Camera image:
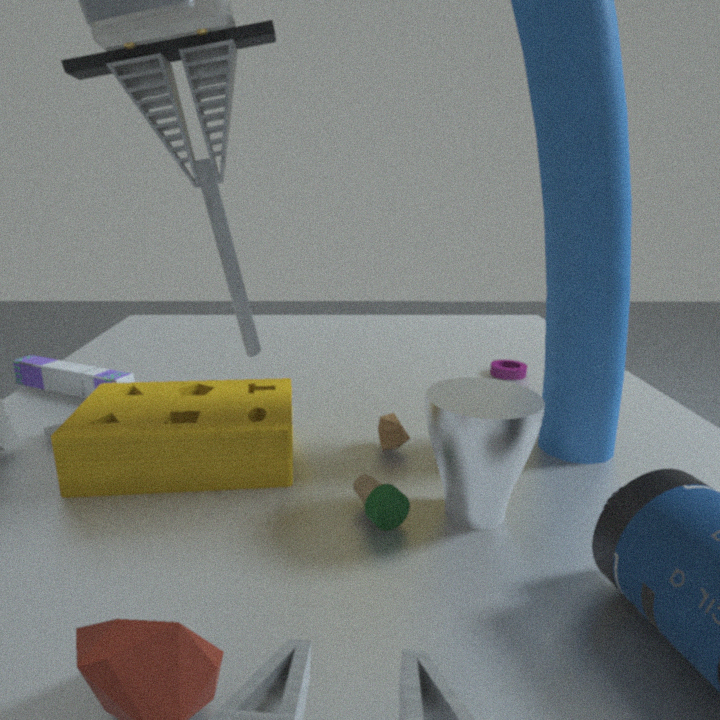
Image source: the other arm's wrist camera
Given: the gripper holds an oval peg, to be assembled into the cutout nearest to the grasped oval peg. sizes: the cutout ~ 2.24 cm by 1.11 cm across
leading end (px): [254, 352]
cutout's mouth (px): [257, 414]
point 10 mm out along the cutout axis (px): [256, 399]
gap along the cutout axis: 39.6 mm
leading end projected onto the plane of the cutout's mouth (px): [257, 415]
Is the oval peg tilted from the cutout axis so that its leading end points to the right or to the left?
right
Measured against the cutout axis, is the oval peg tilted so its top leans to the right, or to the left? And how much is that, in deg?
left, 12°
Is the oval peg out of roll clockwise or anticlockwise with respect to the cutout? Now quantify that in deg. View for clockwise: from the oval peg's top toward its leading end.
0°
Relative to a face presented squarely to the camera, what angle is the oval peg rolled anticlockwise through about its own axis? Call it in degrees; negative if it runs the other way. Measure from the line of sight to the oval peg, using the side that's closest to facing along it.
-8
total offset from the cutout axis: 1.7 mm
